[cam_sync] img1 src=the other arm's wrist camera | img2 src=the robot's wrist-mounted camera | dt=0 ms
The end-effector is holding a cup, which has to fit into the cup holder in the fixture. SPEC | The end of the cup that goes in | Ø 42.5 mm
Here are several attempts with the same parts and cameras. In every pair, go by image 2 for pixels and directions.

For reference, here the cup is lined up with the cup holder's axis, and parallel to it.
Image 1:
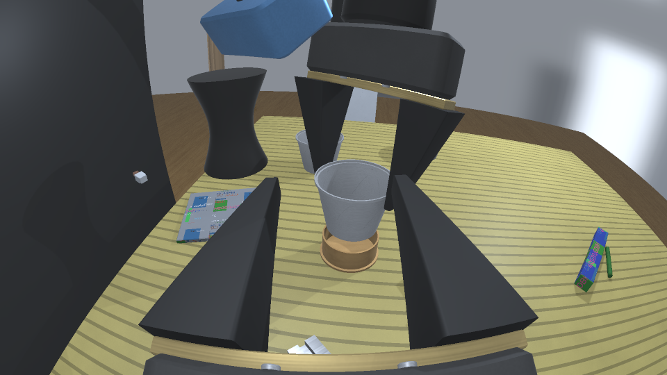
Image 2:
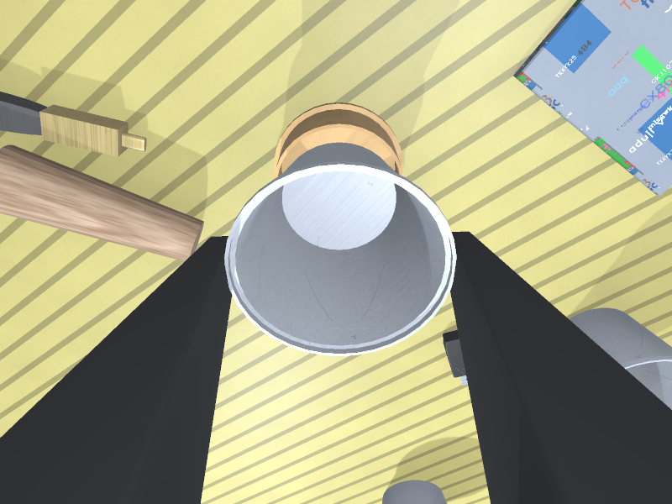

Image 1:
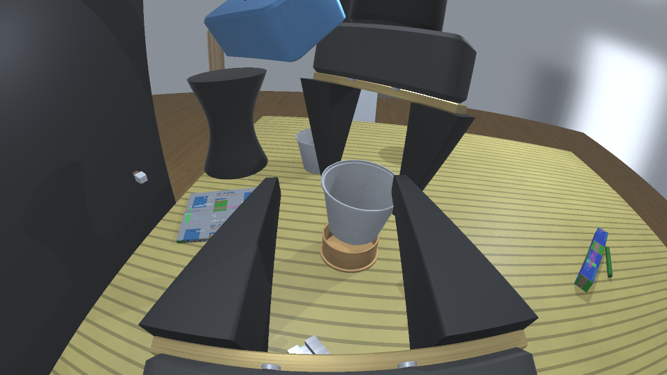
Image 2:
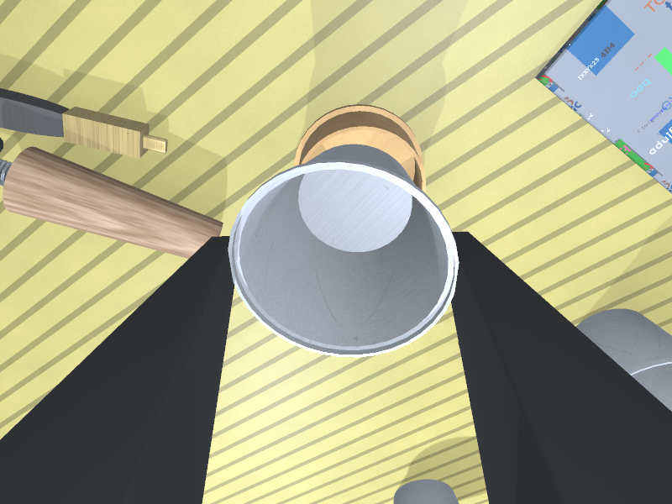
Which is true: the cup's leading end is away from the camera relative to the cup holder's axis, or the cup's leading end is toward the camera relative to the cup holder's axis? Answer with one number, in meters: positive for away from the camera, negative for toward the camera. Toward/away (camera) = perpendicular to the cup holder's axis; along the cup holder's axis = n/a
0.000
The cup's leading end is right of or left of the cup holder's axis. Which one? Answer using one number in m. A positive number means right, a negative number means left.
-0.003
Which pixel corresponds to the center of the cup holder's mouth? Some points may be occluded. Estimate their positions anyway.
[360, 190]
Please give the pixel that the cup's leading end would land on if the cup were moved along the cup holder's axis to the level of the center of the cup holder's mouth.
[353, 190]

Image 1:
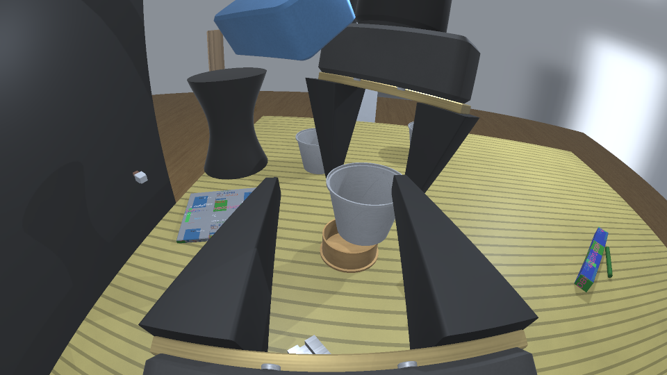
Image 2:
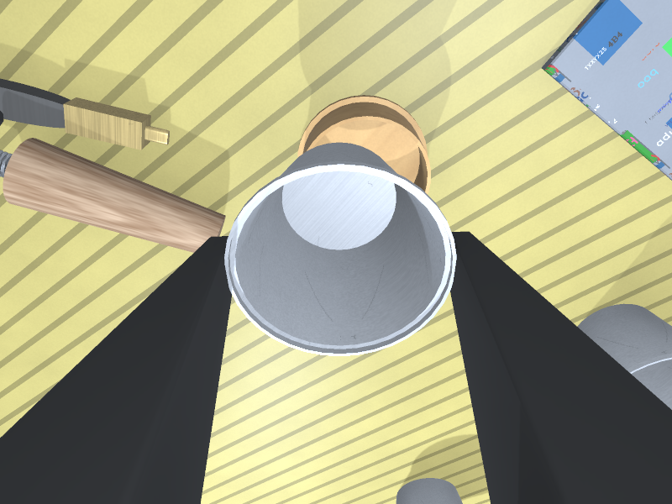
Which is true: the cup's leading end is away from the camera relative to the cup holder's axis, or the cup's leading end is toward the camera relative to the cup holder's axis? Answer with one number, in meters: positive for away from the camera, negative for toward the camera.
0.002
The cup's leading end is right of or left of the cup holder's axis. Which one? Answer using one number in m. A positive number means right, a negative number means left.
-0.010
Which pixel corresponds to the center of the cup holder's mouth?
[364, 182]
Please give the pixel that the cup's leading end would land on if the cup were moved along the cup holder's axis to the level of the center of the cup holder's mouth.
[338, 189]

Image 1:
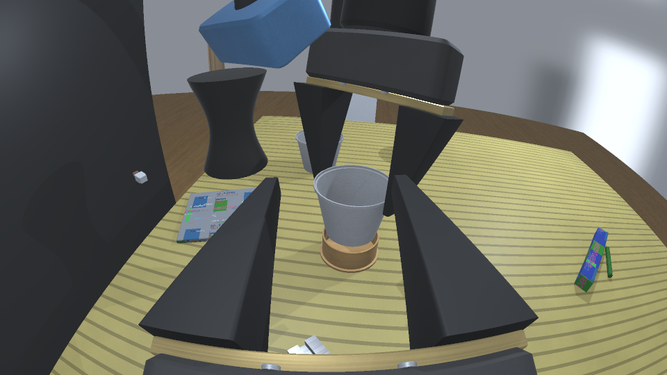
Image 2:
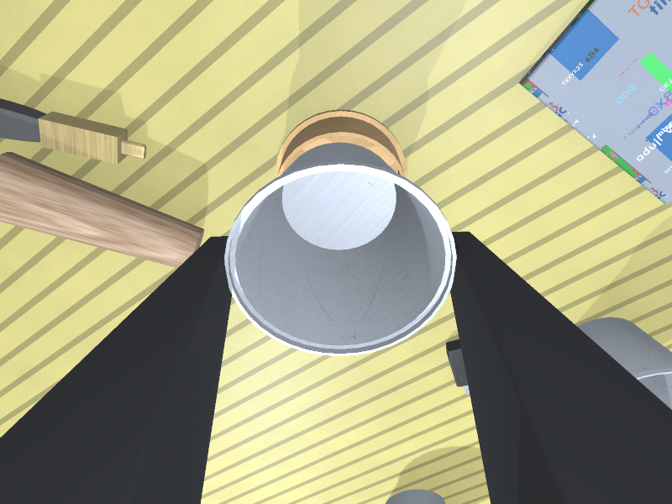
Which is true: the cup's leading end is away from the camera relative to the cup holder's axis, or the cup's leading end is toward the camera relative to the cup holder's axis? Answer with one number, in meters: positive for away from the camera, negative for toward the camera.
-0.002
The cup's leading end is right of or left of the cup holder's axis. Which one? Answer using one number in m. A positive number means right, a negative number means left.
-0.001
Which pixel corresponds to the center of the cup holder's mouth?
[341, 197]
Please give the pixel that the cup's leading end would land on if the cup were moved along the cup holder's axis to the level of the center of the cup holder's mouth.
[339, 193]

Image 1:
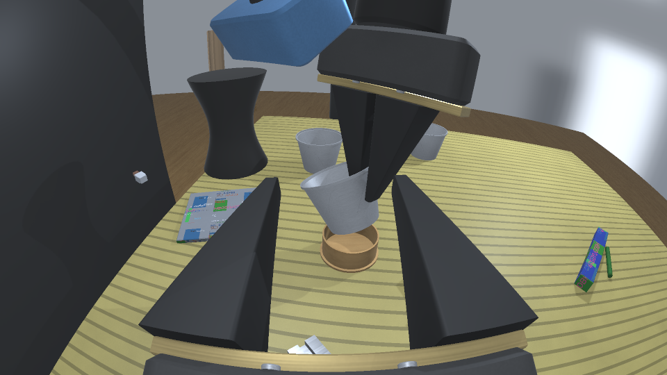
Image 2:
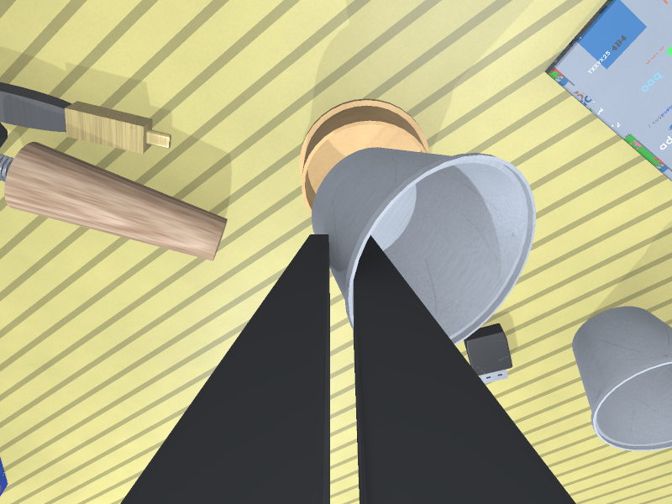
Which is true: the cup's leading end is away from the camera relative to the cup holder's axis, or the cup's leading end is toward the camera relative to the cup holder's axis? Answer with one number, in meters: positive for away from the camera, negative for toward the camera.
0.002
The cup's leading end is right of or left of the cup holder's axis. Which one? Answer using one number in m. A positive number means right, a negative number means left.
-0.001
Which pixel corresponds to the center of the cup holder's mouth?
[367, 186]
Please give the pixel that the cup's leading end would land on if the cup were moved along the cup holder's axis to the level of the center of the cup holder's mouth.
[364, 192]

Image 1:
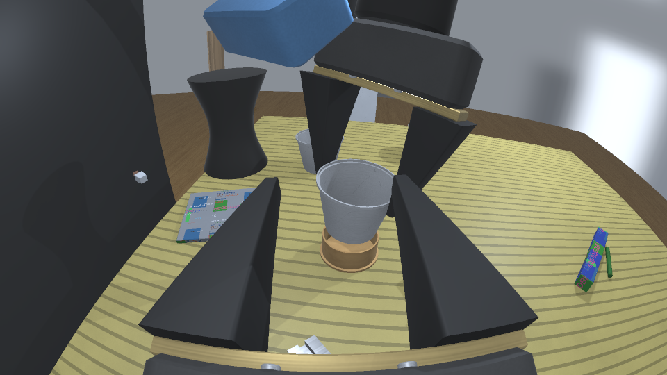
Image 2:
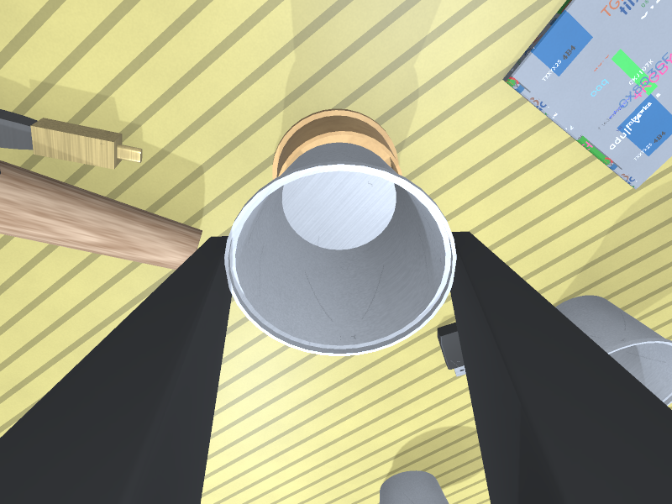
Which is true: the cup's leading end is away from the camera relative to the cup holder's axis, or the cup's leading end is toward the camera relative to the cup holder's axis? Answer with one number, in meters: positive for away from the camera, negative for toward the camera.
-0.003
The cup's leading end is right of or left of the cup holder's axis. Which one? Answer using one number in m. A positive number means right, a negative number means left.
-0.001
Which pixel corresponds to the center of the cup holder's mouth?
[340, 193]
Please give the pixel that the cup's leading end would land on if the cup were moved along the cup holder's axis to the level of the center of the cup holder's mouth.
[336, 186]
